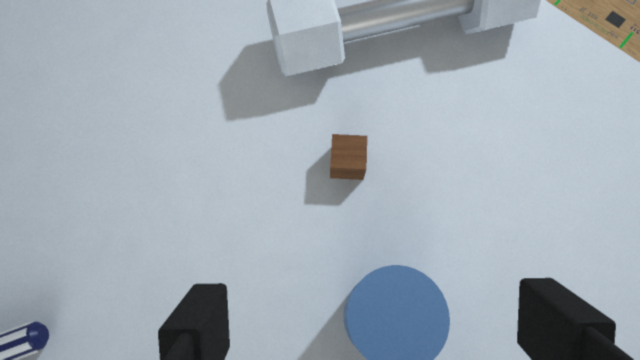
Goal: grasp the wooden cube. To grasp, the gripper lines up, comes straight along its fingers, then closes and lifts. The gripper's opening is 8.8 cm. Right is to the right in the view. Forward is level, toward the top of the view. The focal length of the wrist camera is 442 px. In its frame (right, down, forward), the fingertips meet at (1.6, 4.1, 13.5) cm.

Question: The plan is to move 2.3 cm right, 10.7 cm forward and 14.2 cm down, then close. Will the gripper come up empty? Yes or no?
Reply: No

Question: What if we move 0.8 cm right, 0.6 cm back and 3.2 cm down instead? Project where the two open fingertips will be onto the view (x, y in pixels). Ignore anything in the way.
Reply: (266, 331) and (504, 328)

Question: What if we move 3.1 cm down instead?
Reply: (246, 316) and (482, 312)

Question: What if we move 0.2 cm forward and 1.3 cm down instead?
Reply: (237, 311) and (500, 307)

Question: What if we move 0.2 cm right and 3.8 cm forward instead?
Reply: (242, 195) and (509, 190)
